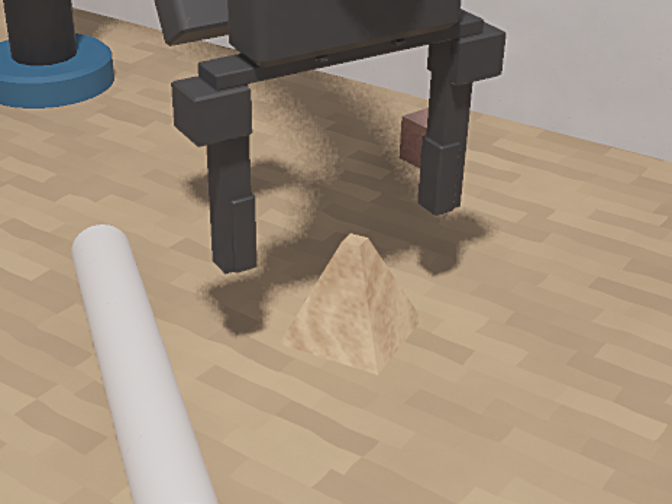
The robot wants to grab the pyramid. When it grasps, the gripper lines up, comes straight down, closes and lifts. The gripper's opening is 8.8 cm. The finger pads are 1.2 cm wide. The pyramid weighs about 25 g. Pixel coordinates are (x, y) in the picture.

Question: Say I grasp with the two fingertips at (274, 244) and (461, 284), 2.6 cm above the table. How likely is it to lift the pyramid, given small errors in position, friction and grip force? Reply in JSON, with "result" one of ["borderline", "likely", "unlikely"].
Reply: {"result": "borderline"}
